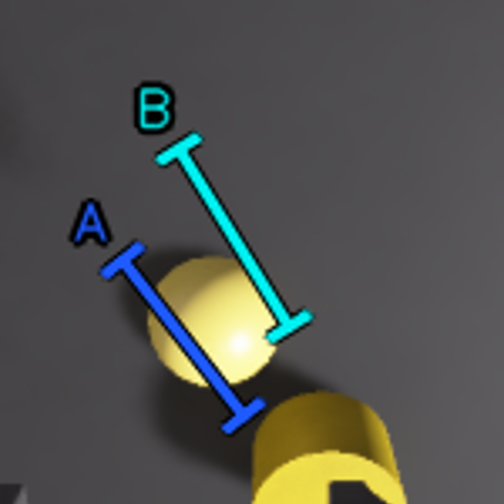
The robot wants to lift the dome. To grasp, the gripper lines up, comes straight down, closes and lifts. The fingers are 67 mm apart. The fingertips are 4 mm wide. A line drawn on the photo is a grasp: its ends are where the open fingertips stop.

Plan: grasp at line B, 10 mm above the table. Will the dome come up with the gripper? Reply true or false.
false
